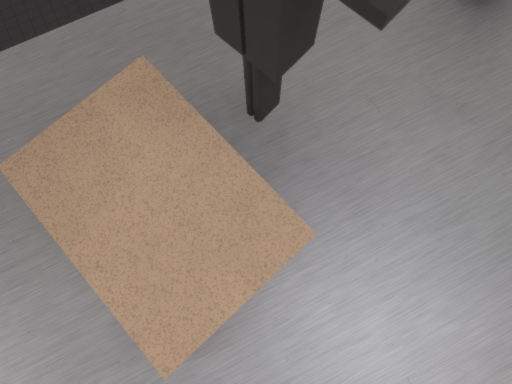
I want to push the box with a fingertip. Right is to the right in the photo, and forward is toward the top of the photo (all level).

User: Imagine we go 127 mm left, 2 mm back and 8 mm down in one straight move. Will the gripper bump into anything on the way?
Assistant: Yes
